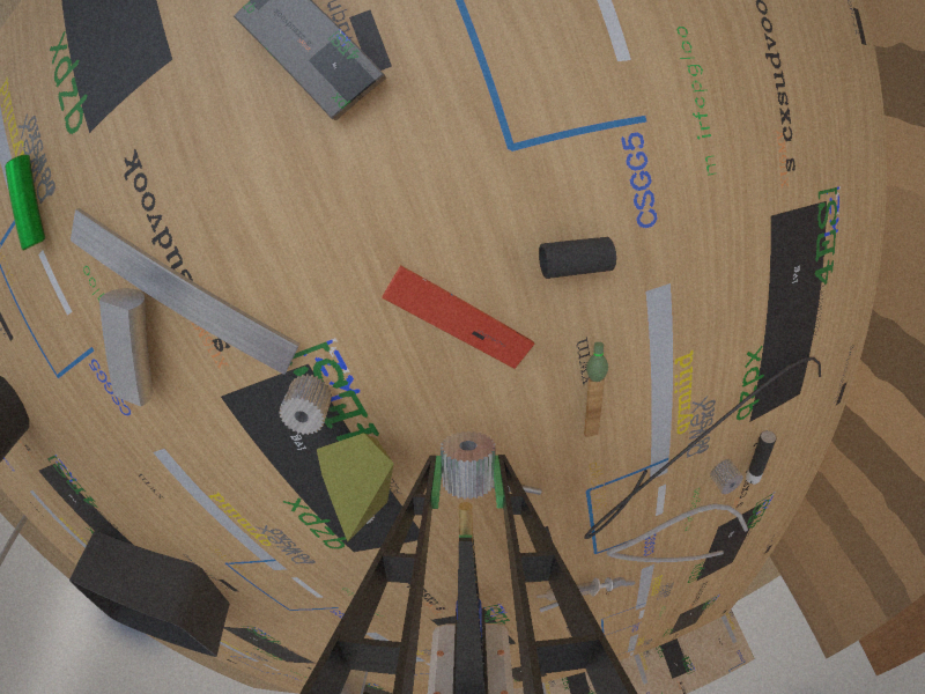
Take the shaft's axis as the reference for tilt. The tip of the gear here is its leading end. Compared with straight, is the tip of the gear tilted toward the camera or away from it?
The tip is tilted 6° away from the camera.

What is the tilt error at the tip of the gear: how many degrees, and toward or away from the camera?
6° away from the camera

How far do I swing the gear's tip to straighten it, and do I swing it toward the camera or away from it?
6°, toward the camera

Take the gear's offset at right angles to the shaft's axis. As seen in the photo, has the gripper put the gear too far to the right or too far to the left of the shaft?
It has put it too far to the right.

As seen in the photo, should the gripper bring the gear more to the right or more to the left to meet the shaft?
It should bring it more to the left.
